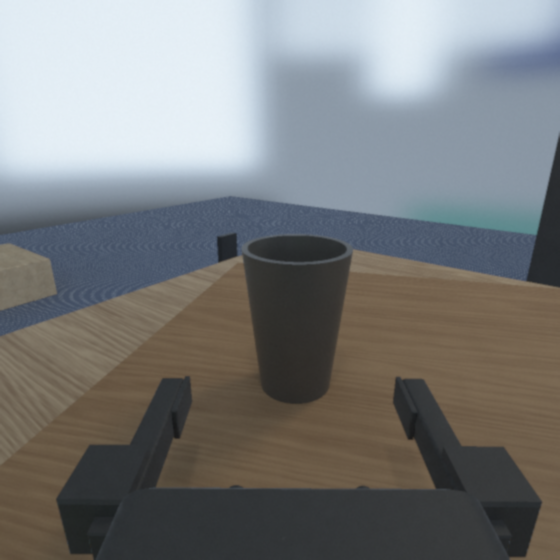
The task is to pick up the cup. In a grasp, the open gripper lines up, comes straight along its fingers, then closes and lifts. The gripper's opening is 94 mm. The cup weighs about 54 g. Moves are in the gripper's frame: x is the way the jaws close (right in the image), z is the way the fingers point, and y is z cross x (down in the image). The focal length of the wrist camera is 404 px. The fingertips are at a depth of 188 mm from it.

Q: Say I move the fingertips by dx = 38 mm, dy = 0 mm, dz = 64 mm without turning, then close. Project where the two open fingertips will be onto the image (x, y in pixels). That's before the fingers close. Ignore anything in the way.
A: (276, 326) and (429, 327)

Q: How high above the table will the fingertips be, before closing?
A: 45 mm

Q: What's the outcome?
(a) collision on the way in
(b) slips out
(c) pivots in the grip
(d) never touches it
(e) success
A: a

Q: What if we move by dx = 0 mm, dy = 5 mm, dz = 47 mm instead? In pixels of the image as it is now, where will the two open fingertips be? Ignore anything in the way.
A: (209, 346) and (371, 347)

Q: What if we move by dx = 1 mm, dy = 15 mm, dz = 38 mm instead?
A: (210, 371) and (376, 371)

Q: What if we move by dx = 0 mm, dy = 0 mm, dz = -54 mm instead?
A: (158, 482) and (434, 484)

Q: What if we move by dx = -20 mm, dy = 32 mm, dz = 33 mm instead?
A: (173, 400) and (338, 401)

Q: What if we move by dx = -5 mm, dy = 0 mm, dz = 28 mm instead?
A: (194, 357) and (371, 357)

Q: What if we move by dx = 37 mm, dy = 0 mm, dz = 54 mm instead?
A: (273, 334) and (433, 334)
